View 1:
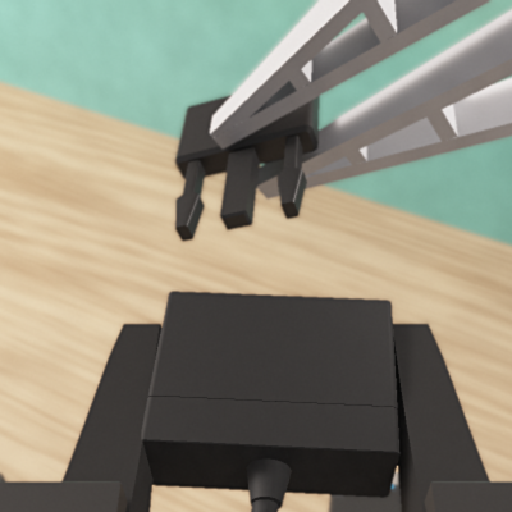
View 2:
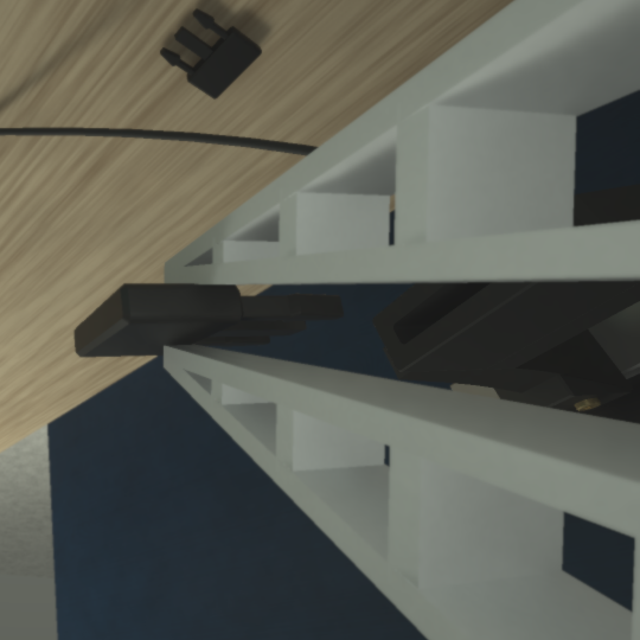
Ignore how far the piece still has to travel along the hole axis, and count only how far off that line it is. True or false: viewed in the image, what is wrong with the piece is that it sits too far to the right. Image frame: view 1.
False

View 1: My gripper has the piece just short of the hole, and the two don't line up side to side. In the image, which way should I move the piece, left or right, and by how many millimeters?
Right, 10.6 mm

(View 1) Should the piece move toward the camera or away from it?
toward

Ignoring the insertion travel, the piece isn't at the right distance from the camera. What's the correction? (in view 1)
Bring it closer to the camera.

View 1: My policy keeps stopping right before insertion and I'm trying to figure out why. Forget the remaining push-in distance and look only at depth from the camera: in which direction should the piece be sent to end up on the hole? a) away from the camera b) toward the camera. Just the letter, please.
b
